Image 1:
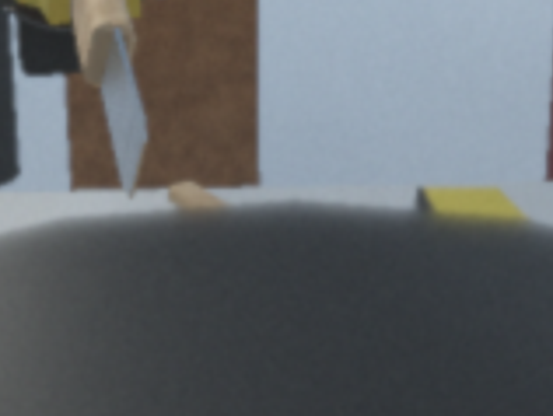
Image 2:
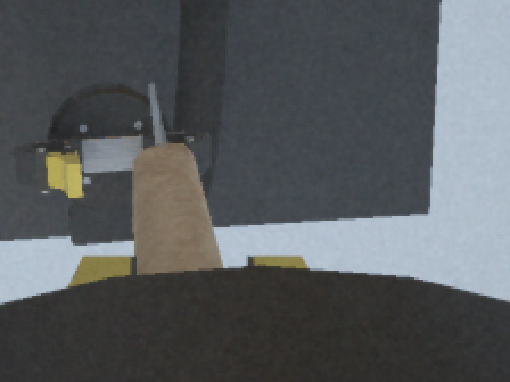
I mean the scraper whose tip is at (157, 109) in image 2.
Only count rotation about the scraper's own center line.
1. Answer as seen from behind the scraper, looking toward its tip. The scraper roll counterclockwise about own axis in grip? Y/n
yes
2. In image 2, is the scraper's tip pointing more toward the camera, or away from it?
away
